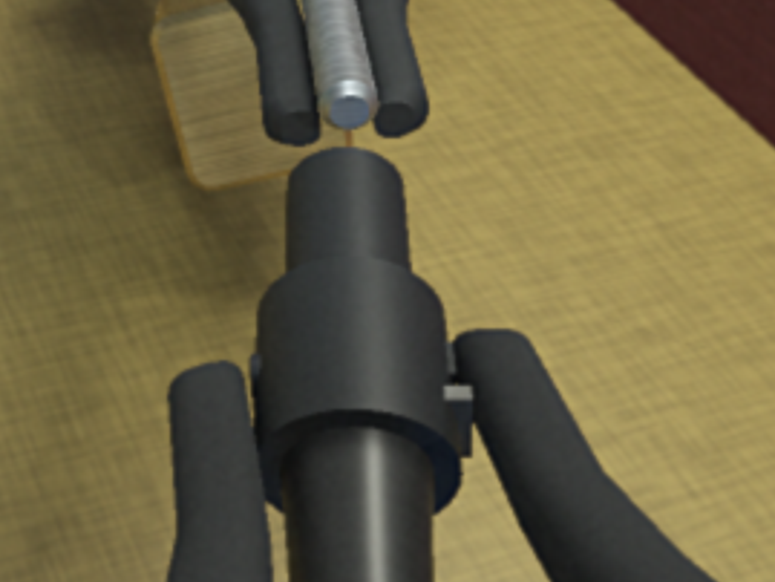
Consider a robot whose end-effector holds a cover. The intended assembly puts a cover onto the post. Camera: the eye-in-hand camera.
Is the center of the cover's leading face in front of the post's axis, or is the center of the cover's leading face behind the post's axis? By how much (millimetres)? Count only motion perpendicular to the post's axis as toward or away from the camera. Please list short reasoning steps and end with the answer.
Leading end at x=344, y=187, post at x=349, y=111
Gap along the axis ≈ 15.4 mm
Pushed straight on, it lands at x=327, y=90
Its miss has a component of 24.8 px toward the viewer
Scale that way ≈ 8.57 px/mm
Offset = 24.8 / 8.57 = 2.9 mm
Answer: in front, 2.9 mm
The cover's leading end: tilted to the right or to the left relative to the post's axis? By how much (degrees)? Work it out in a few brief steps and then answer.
Leading end at x=344, y=187
30 mm back along its center line: x=357, y=490
If it were straight, that would be at x=391, y=455
The difference has a component of 40.7 px to the left
At about 14.6 px/mm, that's 40.7 / 14.6 = 2.8 mm
Its back end leans asin(2.8 / 30) = 5° that way, so its leading end points to the right
Answer: right, 5°
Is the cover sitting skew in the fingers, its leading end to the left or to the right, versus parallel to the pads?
right
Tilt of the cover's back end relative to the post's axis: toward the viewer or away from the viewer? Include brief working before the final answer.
Leading end at x=344, y=187
30 mm back along its center line: x=357, y=490
If it were straight, that would be at x=391, y=455
The difference has a component of 33.8 px away from the viewer
At about 10.23 px/mm, that's 33.8 / 10.23 = 3.3 mm
Its back end leans asin(3.3 / 30) = 6° that way, so its leading end points toward the viewer
Answer: away
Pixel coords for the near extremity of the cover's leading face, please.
x=336, y=144
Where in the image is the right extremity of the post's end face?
x=369, y=108
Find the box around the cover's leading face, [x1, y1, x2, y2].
[286, 144, 403, 228]
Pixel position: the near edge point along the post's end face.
x=346, y=95
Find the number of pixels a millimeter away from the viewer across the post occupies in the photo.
8.5
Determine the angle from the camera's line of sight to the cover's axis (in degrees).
44°
